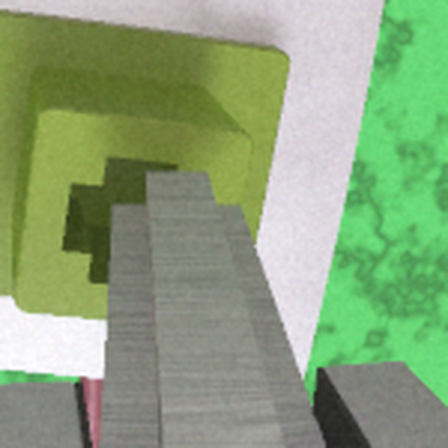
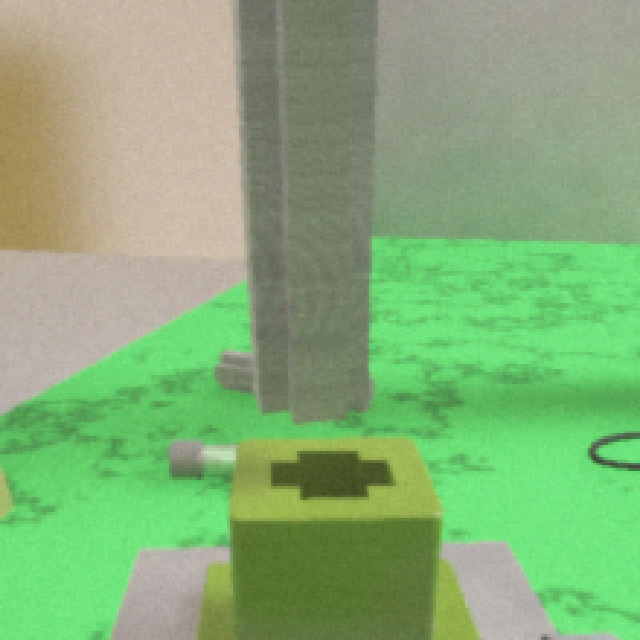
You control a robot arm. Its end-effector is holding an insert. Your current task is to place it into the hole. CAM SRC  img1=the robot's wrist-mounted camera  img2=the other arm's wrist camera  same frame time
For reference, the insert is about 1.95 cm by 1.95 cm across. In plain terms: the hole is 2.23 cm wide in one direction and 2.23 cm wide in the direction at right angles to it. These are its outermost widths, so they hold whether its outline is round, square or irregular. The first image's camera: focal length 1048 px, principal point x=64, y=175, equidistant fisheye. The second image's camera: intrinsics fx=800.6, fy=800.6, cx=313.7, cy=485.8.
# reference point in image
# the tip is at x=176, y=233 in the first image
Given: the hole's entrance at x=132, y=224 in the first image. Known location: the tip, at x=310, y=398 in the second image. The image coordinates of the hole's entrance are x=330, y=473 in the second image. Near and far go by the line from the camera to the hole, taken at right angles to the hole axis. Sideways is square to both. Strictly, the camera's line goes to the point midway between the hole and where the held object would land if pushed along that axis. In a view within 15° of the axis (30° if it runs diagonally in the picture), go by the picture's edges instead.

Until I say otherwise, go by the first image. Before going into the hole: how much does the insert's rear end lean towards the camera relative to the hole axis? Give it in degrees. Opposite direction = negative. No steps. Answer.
+4
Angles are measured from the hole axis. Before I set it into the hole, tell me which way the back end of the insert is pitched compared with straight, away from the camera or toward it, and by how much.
Toward the camera by 4°
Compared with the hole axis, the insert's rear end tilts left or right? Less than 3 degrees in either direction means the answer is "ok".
Left
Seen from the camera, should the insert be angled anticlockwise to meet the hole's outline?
No
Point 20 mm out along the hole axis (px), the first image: x=148, y=268
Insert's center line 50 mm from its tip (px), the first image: x=195, y=371
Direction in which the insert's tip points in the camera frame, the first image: [0.06, -0.25, 0.97]
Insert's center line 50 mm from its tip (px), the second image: x=304, y=94
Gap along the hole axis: 12.9 mm
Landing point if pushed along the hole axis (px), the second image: x=310, y=463
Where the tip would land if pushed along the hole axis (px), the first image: x=163, y=207
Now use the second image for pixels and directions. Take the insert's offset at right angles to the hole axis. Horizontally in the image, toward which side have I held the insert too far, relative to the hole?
The left.
